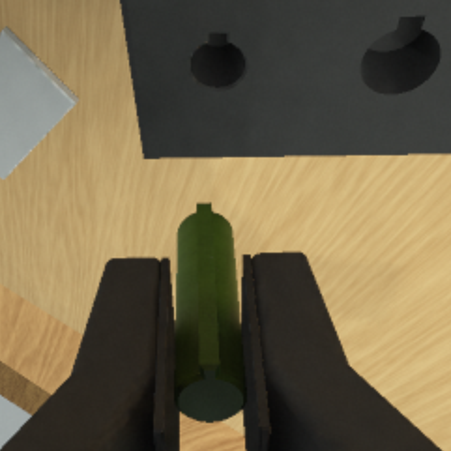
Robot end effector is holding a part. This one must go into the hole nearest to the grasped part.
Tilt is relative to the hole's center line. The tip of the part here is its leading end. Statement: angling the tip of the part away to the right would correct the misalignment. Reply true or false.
true
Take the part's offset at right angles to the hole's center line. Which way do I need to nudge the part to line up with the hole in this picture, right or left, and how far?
Right, 1.9 mm
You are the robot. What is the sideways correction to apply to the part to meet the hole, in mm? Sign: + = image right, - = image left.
+1.9 mm
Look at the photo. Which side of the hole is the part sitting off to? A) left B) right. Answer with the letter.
A
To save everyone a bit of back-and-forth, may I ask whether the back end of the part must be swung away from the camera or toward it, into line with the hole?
Away
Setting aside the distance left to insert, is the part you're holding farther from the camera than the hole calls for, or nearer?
Farther
